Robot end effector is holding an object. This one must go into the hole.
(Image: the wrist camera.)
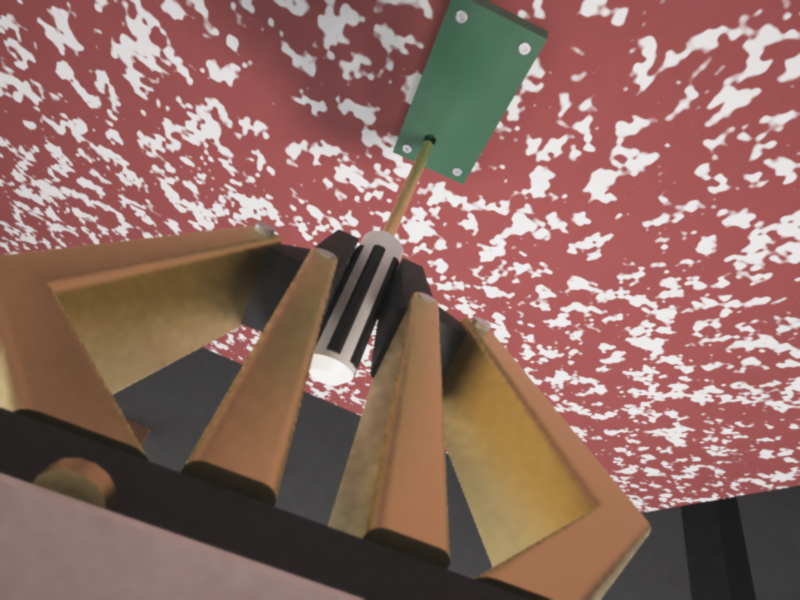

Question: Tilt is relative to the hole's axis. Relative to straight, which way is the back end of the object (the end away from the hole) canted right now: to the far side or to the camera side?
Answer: Far side

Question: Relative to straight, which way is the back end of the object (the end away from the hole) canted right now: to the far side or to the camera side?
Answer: Far side

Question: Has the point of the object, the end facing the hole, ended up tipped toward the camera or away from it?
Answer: Toward the camera

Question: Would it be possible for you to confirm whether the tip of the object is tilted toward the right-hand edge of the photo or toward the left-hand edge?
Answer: It is tilted toward the right-hand edge.

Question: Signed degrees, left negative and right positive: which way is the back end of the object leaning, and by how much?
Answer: -2°
